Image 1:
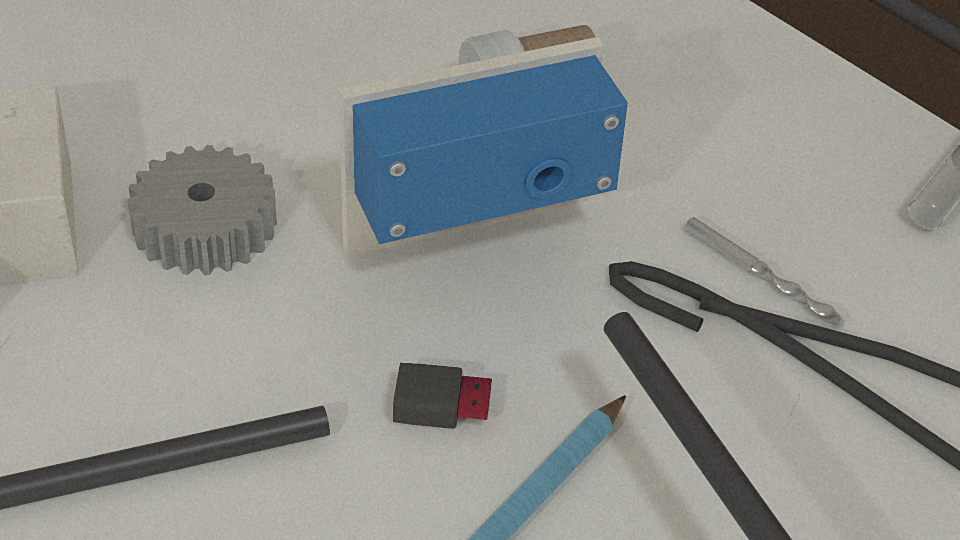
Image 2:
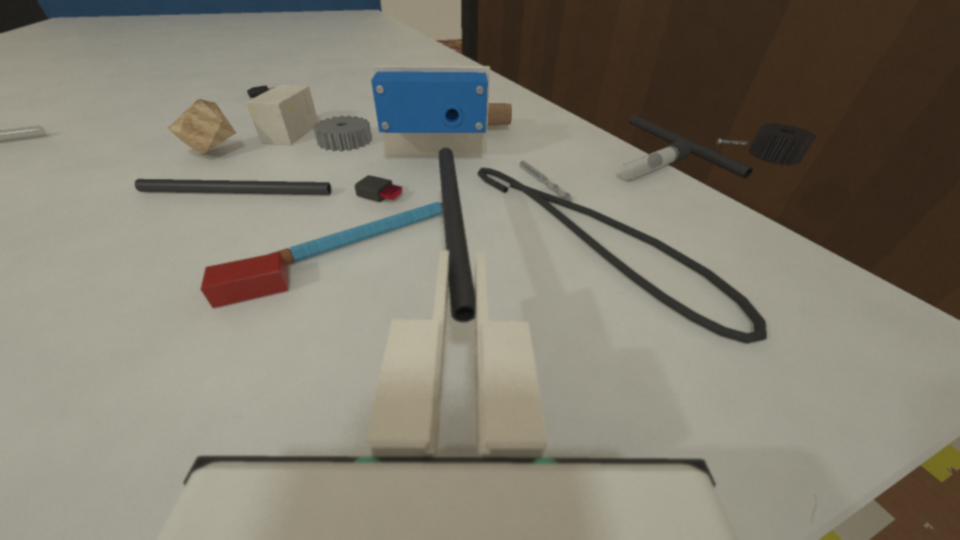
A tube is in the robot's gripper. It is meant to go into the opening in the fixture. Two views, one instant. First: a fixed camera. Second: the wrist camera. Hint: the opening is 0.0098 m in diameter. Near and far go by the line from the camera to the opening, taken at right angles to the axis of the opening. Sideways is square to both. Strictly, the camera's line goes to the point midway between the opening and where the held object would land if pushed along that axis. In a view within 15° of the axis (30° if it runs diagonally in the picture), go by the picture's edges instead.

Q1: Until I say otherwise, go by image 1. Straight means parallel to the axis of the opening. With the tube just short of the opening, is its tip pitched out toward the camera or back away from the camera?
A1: Out toward the camera

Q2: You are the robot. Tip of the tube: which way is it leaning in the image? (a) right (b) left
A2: b

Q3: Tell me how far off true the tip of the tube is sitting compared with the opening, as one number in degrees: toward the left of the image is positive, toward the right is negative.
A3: 4°

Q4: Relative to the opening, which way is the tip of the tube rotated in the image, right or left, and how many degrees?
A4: Left, 4 degrees

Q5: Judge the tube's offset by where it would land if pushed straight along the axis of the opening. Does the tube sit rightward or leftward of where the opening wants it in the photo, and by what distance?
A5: Leftward, 4 mm

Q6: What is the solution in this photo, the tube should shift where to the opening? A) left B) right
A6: B

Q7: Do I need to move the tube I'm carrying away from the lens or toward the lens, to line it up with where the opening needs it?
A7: I need to move it toward the lens.
